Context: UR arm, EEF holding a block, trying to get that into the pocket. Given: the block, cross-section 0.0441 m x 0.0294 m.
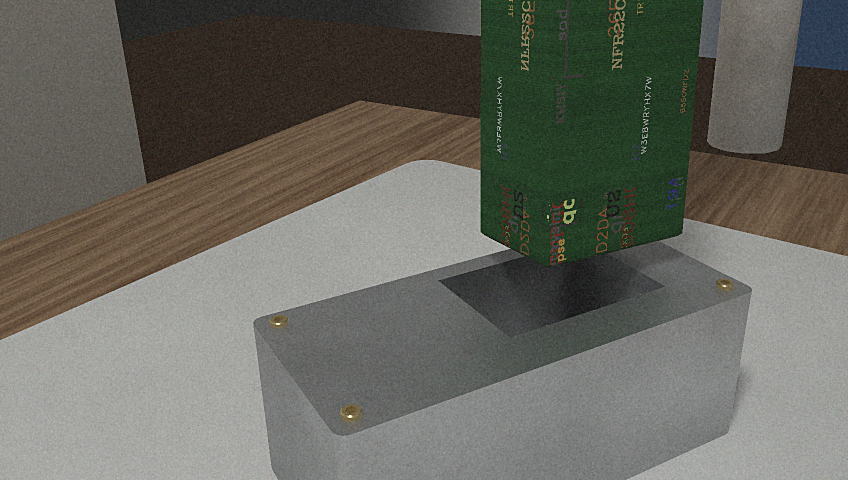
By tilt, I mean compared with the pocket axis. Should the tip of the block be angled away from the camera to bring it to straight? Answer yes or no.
yes

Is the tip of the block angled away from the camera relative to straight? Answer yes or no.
no

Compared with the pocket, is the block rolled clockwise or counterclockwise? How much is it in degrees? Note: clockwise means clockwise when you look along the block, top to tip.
0.1° counterclockwise

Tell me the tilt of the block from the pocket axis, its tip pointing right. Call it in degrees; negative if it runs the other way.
0.8

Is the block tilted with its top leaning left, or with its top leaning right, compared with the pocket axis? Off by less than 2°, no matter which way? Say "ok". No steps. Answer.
ok

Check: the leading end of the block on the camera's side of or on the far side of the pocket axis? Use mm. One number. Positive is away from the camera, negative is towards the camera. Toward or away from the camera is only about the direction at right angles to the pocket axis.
12

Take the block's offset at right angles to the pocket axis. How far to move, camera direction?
12 mm toward the camera.

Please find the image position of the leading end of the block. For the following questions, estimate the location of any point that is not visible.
(580, 236)

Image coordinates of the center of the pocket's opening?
(550, 283)

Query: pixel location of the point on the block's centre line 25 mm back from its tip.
(584, 143)

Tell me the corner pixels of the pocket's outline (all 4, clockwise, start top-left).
(438, 280), (582, 240), (665, 286), (510, 337)

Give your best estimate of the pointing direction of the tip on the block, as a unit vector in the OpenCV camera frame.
[0.02, 0.94, 0.34]

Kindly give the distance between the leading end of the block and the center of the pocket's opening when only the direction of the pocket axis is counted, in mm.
9

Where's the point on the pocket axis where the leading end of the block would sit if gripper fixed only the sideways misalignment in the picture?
(551, 253)

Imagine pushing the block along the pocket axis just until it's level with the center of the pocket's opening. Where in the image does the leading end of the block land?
(578, 265)

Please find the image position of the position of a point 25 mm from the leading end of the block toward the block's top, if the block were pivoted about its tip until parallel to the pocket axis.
(585, 146)

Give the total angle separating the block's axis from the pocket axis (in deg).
4.9
